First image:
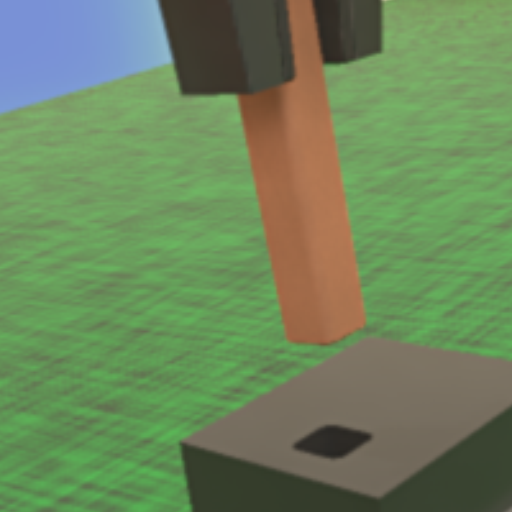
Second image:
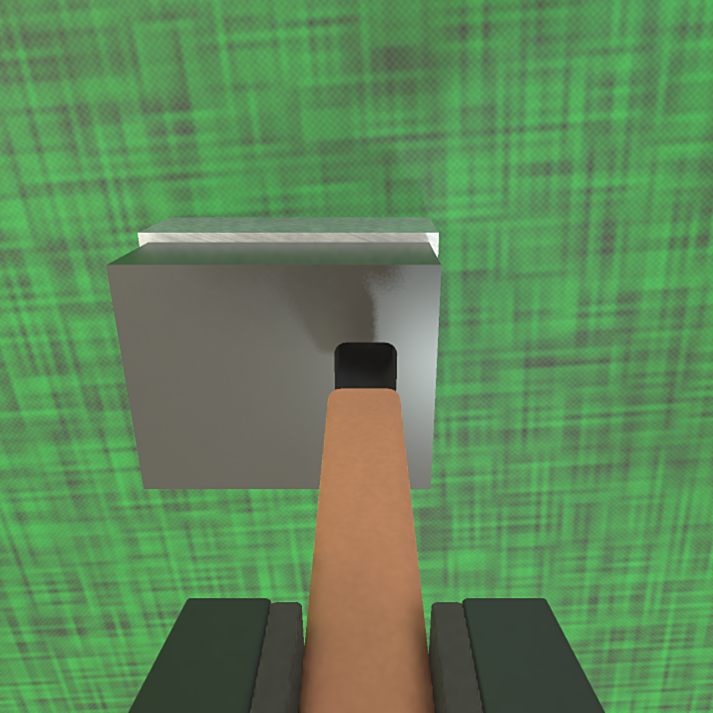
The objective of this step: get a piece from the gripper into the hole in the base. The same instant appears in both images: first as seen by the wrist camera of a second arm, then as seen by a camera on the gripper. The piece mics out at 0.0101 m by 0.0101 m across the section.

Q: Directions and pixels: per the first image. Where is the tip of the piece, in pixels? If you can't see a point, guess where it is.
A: [326, 334]
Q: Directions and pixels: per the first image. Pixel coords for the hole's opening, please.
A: [332, 441]
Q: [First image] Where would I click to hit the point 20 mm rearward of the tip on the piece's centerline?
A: [302, 204]
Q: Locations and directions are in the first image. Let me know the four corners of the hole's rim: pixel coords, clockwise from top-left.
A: [286, 447], [327, 422], [378, 435], [337, 461]
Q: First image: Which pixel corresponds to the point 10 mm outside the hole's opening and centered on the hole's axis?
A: [326, 384]
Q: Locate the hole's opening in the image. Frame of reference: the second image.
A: [365, 371]
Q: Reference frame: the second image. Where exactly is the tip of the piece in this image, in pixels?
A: [364, 417]
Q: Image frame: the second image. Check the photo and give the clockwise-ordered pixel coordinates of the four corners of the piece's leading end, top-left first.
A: [331, 390], [396, 389], [395, 443], [333, 443]
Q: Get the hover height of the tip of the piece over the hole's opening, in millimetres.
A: 18.5
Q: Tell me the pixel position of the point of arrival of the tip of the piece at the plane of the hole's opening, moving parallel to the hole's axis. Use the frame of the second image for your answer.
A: [364, 366]
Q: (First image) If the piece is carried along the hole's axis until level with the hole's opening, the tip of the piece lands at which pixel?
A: [337, 441]
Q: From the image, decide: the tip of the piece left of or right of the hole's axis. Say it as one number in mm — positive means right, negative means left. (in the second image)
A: -0.2
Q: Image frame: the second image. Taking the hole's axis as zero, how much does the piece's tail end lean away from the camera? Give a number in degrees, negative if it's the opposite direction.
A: 6.2
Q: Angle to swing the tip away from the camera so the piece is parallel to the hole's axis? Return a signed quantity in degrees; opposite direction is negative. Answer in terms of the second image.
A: 6.2
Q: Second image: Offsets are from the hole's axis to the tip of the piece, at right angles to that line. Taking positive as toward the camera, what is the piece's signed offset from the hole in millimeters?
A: +0.9 mm
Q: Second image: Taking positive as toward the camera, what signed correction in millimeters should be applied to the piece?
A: -0.9 mm
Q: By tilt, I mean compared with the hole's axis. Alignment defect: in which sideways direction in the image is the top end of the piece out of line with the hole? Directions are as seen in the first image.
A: Left
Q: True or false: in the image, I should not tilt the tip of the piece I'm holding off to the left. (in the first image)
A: False
